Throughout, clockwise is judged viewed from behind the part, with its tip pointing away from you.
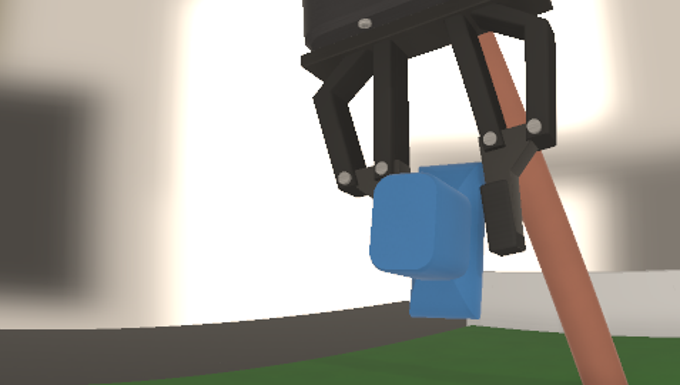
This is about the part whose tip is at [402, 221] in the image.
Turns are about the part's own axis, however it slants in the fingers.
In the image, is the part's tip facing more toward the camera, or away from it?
Toward
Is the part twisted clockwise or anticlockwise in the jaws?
Anticlockwise
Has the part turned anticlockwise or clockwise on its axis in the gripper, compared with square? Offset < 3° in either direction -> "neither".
Anticlockwise
